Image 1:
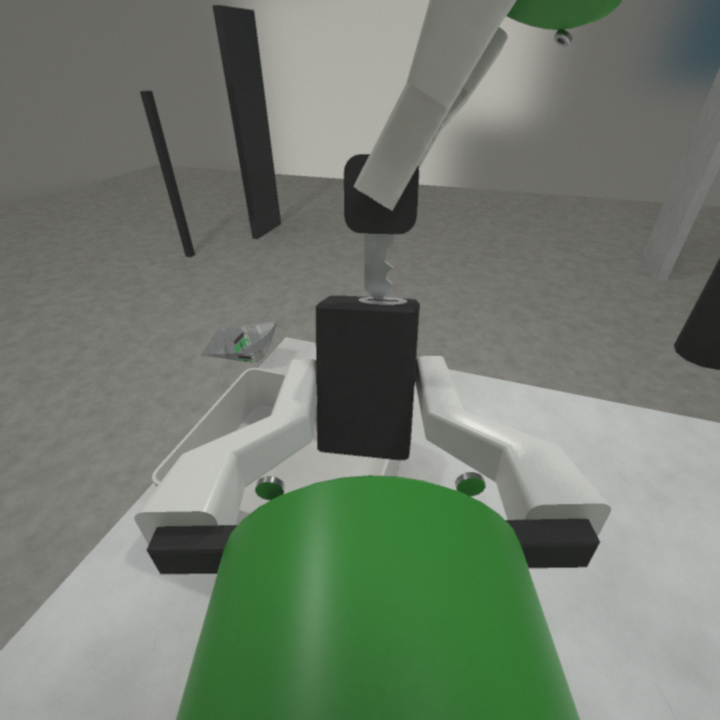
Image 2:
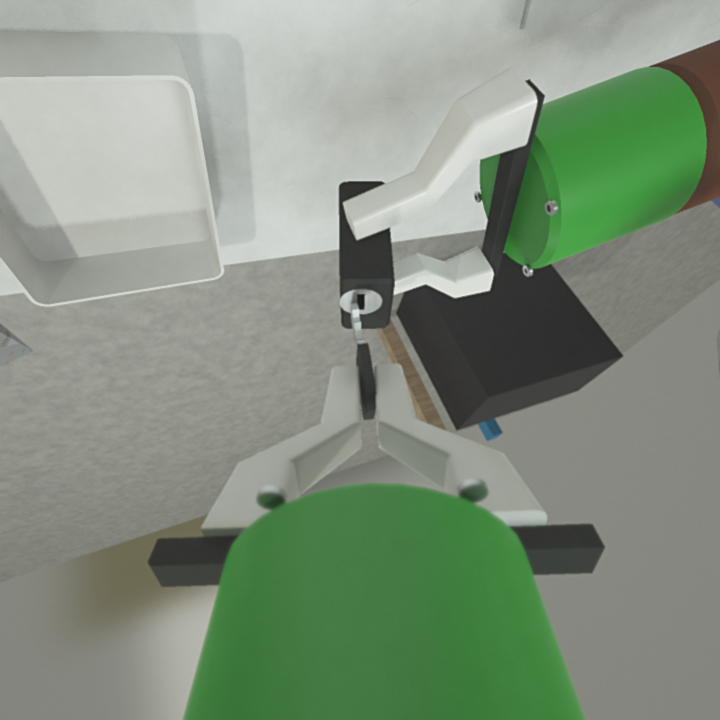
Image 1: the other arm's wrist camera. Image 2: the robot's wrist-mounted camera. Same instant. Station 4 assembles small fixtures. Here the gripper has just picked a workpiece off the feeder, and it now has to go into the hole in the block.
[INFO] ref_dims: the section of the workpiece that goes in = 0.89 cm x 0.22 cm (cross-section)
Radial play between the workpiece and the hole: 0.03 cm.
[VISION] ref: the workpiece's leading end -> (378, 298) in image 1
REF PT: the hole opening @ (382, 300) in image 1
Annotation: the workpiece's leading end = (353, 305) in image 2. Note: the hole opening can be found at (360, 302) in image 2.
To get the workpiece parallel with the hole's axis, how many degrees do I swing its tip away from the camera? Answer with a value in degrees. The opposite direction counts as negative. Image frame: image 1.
-6.1
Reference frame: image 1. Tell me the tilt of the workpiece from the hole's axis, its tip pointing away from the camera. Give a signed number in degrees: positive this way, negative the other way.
6.1
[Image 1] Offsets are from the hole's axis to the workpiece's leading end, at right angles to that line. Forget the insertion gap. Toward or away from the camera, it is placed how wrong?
Too far away from the camera
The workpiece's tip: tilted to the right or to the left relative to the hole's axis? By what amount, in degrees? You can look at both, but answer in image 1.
0.7 degrees right
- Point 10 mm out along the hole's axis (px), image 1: (384, 267)
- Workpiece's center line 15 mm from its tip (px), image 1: (379, 249)
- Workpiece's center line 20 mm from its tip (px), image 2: (361, 354)
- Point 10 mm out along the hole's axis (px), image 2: (361, 326)
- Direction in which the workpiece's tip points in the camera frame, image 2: [-0.14, -0.88, 0.46]
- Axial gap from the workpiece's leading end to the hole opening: 0 mm
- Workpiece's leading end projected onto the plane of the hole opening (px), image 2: (353, 304)
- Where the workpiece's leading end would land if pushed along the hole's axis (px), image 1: (378, 298)
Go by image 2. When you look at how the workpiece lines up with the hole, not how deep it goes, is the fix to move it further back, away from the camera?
No
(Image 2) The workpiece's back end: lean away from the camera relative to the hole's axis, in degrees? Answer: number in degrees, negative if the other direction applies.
0.2
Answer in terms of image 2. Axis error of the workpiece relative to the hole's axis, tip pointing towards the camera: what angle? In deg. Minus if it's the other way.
0.2
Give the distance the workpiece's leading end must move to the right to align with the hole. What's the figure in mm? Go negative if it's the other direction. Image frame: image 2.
3
